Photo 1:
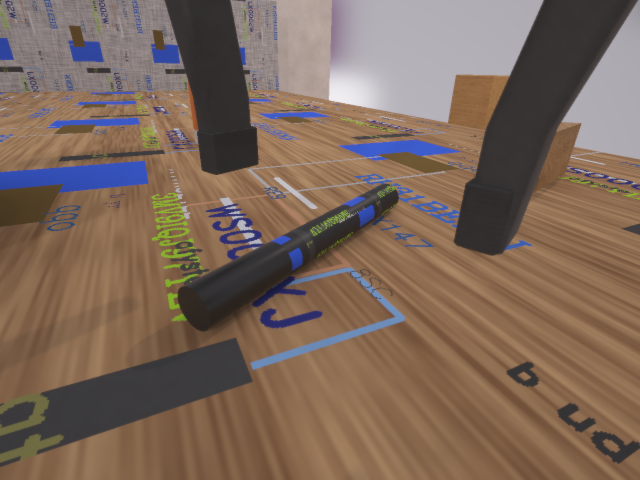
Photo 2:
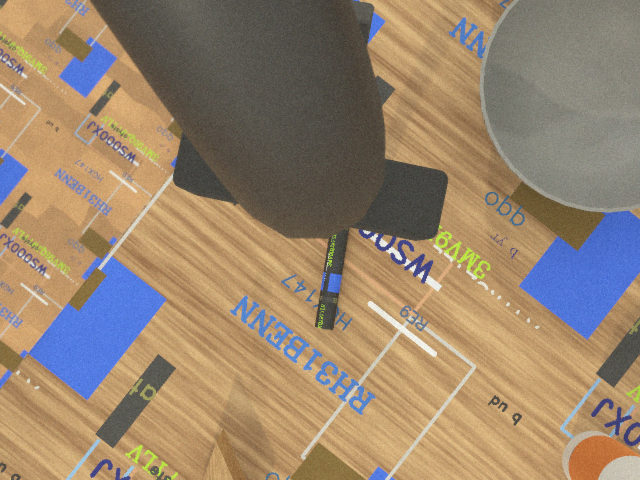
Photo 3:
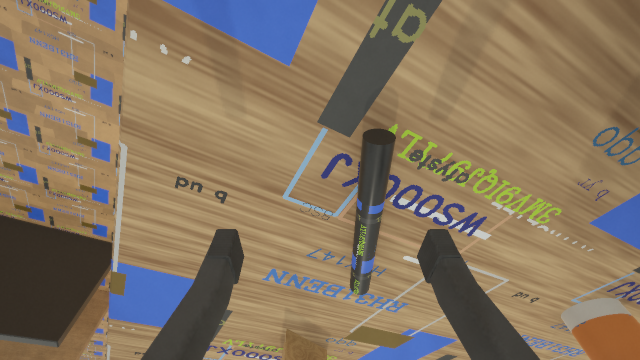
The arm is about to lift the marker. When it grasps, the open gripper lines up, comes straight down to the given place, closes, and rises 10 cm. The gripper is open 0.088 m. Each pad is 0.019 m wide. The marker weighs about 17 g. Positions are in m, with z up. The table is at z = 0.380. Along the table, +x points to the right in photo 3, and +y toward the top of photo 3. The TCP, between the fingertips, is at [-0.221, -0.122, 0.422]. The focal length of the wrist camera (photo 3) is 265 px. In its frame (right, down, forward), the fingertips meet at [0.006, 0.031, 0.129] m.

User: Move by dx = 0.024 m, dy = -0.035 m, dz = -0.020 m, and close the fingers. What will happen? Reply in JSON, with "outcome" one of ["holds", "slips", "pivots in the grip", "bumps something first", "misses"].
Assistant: {"outcome": "misses"}
